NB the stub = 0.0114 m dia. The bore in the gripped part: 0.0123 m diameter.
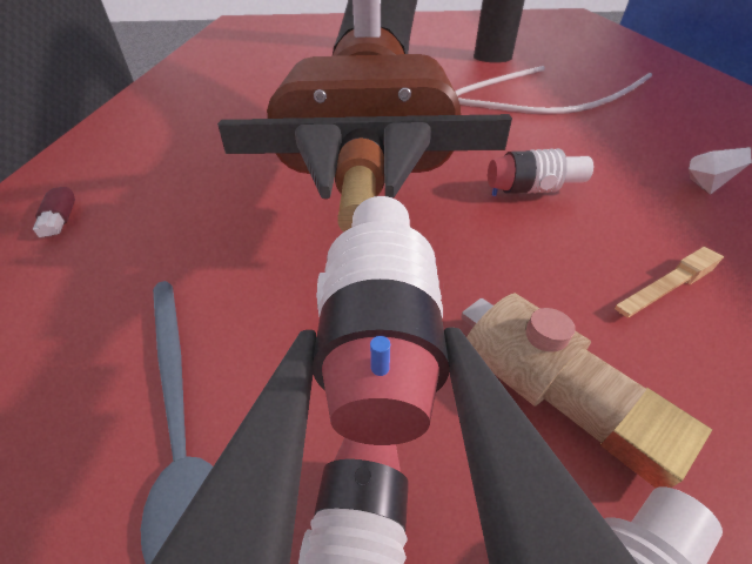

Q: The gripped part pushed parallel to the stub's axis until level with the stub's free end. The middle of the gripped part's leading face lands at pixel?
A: (380, 219)

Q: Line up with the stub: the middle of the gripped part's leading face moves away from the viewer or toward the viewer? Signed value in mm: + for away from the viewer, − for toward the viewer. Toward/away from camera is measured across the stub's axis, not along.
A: 0.9

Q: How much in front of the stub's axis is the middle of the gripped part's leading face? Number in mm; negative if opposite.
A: 0.9

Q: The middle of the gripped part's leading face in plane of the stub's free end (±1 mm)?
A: yes

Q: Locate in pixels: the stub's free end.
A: (356, 221)

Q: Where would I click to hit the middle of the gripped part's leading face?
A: (380, 220)

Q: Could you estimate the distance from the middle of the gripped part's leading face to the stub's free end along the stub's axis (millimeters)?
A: 0.5

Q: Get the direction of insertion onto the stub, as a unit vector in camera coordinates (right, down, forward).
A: [0.04, -0.66, 0.75]

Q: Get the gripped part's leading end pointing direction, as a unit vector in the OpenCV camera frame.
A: [0.04, -0.69, 0.72]

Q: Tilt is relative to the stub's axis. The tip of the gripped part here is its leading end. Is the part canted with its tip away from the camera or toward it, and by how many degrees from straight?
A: Tip toward the camera, 3°

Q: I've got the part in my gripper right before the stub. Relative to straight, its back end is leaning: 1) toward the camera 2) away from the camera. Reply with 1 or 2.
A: 2

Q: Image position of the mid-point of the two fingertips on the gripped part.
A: (379, 335)

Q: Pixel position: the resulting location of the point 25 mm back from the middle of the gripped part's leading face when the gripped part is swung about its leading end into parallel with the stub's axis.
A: (380, 272)
